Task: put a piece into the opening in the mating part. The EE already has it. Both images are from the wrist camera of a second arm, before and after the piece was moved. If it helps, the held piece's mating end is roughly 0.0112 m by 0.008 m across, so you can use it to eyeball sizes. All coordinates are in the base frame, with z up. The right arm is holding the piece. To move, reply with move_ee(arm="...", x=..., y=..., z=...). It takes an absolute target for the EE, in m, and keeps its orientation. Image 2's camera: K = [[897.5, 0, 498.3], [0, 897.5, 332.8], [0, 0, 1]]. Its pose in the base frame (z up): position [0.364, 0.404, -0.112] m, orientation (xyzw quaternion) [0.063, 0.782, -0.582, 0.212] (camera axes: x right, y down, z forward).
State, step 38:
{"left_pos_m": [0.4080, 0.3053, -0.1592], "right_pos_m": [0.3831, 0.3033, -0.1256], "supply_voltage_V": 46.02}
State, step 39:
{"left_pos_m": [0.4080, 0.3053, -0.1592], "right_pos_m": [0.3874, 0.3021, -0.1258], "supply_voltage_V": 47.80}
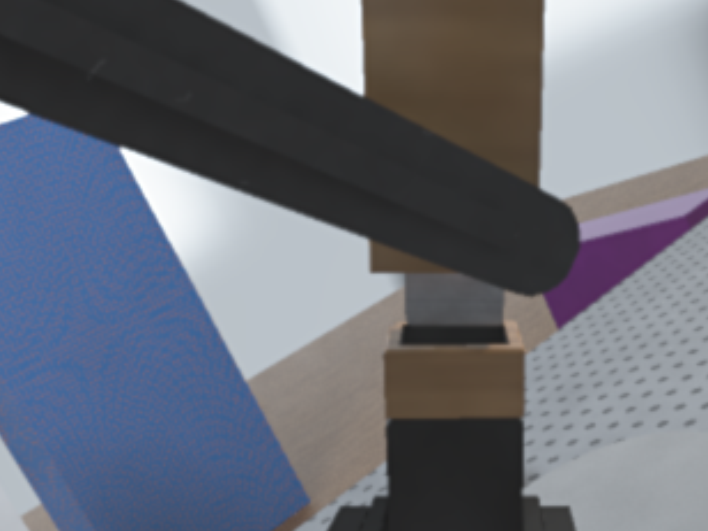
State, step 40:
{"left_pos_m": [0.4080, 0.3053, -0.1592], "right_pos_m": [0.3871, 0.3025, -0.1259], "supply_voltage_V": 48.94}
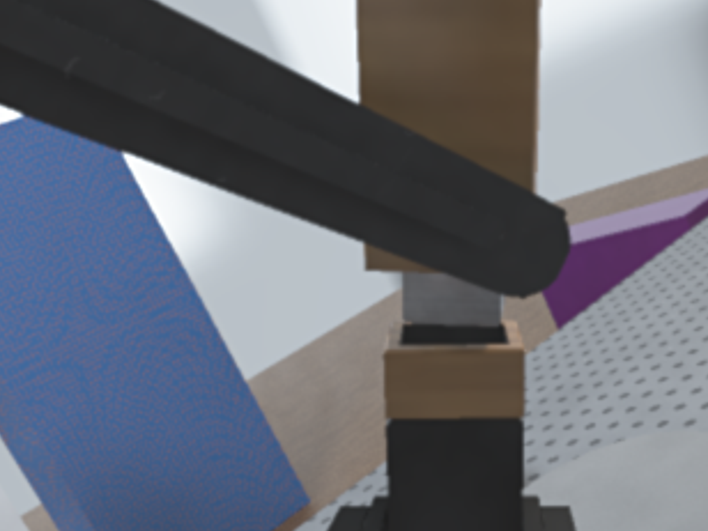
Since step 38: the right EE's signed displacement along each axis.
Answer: [0.0040, -0.0008, -0.0003]
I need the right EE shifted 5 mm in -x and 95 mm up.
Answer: move_ee(arm="right", x=0.3821, y=0.3025, z=-0.0309)
